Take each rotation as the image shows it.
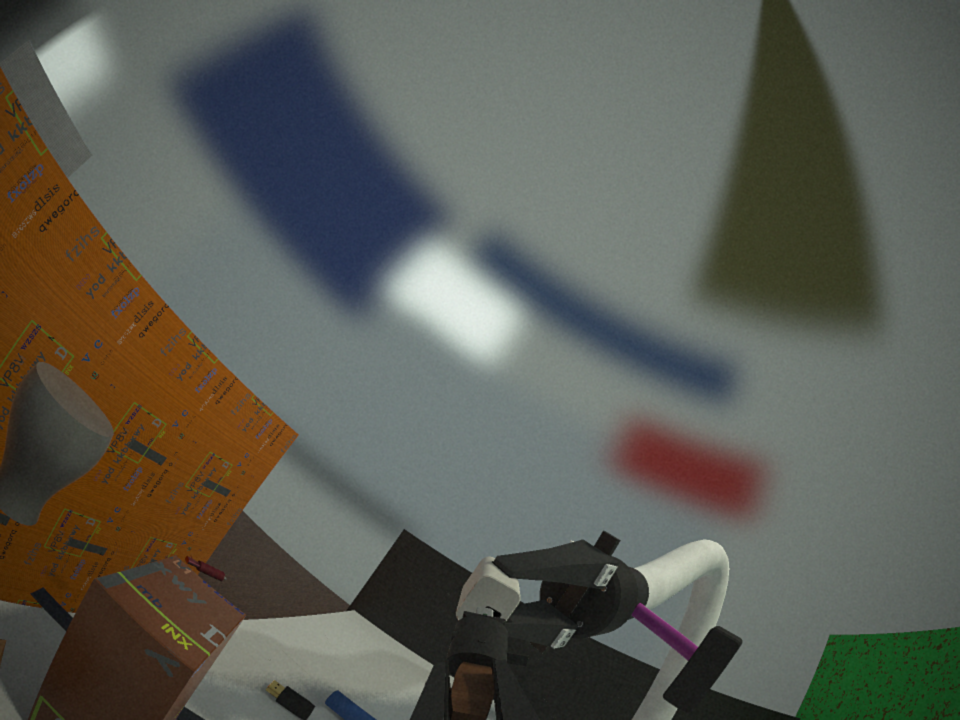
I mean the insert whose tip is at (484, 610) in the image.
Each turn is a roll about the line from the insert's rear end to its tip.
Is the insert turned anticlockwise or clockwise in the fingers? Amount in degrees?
Clockwise, 14 degrees
